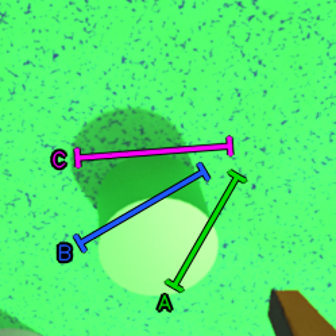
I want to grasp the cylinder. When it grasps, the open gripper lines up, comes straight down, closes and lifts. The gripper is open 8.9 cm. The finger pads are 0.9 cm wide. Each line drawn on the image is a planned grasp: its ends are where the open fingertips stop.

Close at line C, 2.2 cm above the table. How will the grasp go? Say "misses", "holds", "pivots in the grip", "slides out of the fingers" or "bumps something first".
misses
